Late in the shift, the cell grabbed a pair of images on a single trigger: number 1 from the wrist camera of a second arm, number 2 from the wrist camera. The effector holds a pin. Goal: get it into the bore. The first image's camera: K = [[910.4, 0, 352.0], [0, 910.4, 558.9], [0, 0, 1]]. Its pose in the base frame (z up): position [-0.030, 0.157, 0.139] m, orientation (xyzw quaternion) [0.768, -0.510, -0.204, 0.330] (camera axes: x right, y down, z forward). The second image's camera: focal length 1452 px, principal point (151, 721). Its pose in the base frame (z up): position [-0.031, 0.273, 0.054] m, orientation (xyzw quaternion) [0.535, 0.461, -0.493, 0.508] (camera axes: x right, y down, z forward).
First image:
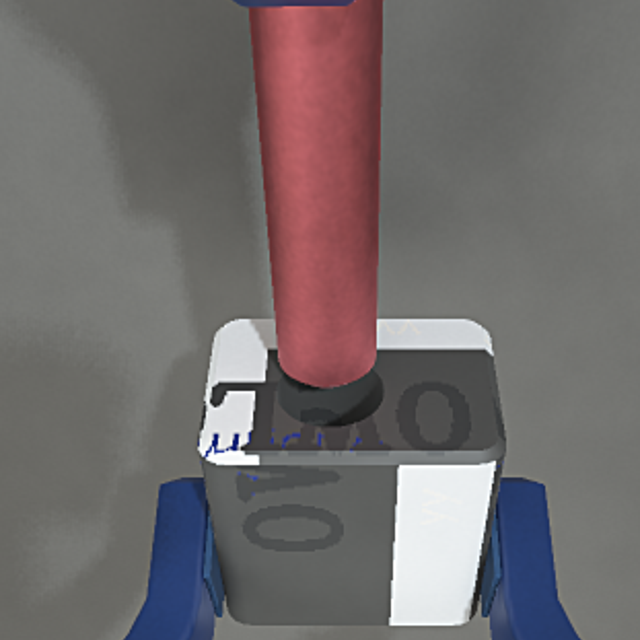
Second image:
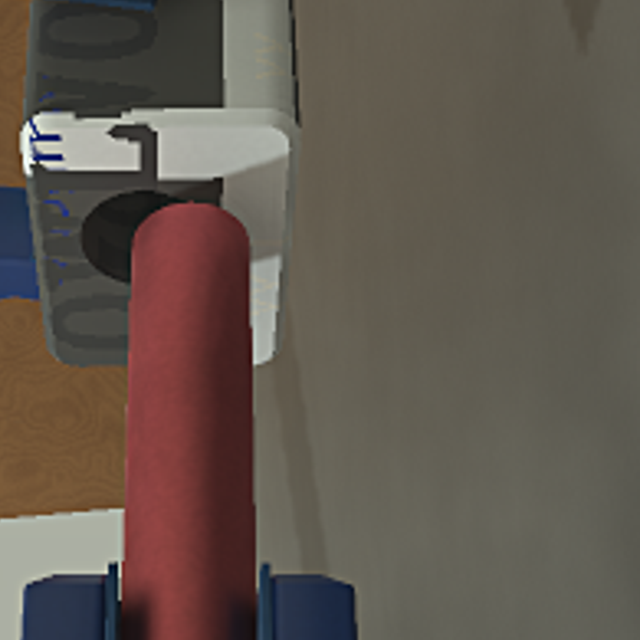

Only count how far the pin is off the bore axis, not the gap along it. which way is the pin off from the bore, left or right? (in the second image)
right
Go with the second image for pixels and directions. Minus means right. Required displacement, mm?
4.7 mm
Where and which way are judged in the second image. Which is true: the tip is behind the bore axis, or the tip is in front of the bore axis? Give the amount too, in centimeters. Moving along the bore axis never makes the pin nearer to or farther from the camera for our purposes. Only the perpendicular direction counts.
0.05 cm in front
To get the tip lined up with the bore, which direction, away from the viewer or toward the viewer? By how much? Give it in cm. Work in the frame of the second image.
0.05 cm away
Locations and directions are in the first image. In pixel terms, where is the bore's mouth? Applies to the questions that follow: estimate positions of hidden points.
(330, 390)
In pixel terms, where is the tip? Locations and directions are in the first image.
(327, 363)
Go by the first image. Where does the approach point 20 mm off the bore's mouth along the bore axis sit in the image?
(326, 233)
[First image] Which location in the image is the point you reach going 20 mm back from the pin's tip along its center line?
(322, 207)
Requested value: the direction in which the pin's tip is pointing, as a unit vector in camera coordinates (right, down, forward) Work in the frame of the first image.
[0.00, 0.63, 0.78]
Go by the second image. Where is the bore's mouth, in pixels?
(143, 239)
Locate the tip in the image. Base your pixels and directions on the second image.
(191, 237)
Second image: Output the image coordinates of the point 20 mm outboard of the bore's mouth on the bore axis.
(141, 400)
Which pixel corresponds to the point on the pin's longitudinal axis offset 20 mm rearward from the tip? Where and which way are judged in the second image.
(190, 398)
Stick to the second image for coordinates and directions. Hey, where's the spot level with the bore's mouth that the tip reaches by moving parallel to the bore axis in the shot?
(191, 236)
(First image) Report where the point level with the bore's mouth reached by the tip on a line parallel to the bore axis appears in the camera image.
(327, 364)
